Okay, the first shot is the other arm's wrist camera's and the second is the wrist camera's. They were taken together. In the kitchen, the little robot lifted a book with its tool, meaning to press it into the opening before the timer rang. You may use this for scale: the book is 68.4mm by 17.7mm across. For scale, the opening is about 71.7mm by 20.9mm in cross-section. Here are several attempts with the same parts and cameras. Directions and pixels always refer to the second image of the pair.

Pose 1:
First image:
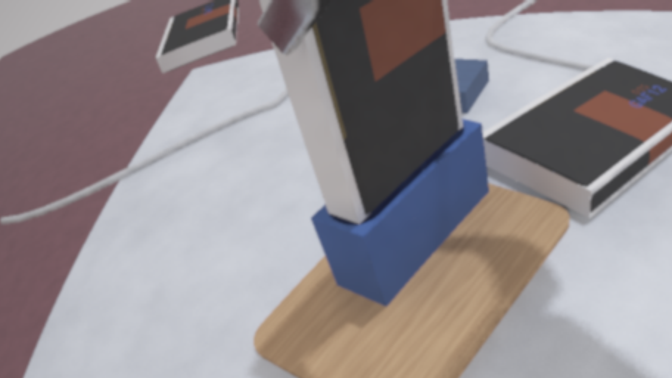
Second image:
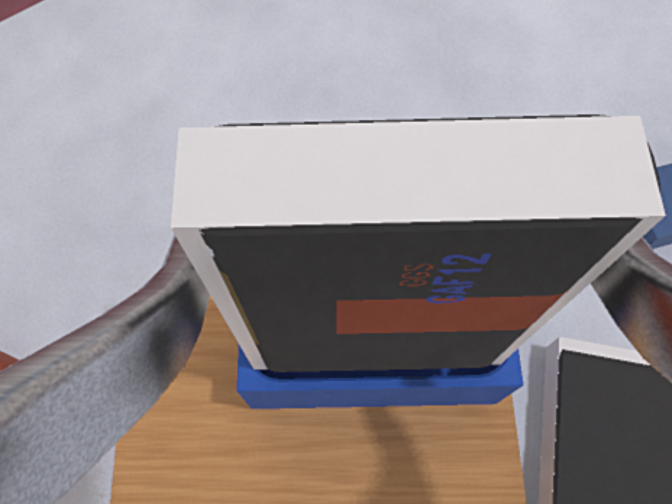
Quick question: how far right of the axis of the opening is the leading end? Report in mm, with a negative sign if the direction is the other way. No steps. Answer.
0.0
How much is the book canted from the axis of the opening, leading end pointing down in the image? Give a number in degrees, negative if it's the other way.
0
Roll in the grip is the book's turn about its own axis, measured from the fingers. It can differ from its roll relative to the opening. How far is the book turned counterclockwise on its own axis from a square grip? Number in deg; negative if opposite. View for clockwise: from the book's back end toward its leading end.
0
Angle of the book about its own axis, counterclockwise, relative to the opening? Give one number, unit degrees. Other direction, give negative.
0
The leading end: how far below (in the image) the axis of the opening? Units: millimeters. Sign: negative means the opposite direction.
0.0
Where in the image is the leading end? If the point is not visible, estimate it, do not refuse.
(377,337)
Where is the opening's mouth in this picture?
(377,338)

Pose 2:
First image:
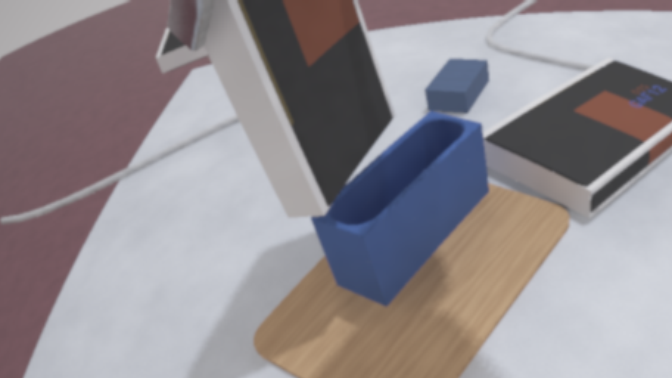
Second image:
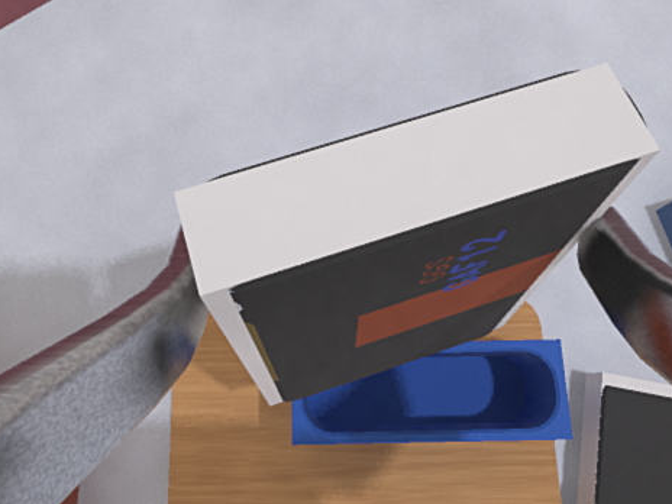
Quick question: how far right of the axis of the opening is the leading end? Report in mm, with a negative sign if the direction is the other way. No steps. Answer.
-13.8
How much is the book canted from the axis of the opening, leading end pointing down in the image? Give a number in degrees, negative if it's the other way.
9
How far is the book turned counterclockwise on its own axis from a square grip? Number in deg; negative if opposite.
17
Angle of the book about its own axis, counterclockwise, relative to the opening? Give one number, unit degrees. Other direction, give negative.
17
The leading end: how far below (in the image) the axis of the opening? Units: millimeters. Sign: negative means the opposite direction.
-14.2
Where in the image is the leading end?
(380,337)
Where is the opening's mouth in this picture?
(428,391)

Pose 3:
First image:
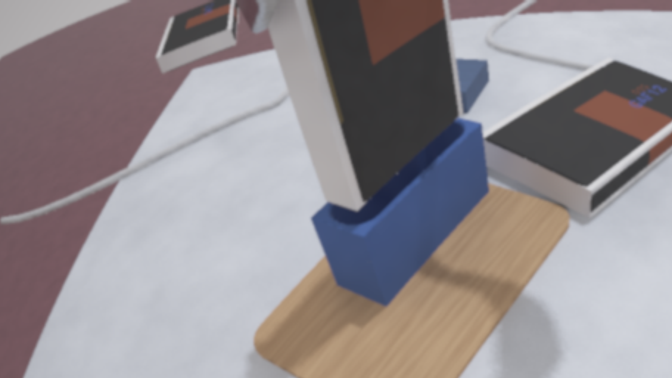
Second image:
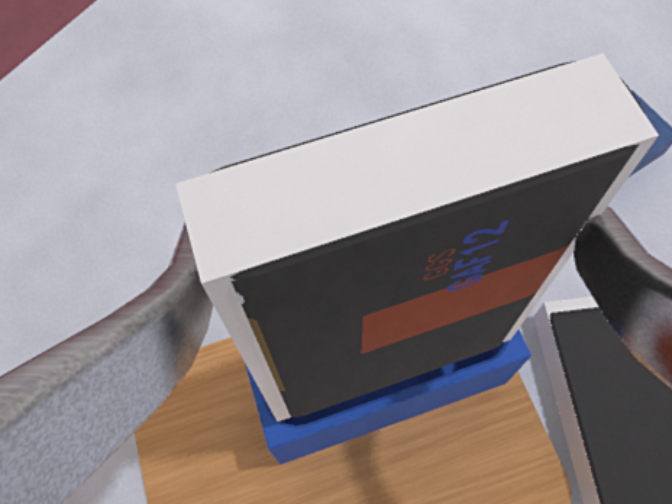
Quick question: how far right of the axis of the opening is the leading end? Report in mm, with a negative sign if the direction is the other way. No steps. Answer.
0.3
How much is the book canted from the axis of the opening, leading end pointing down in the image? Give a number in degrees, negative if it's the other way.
0
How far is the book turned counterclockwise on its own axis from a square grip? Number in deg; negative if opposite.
17
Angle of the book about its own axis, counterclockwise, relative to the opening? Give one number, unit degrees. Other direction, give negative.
0
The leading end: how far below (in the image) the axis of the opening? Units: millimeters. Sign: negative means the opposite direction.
0.7
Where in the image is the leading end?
(387,351)
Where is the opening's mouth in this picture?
(385,354)
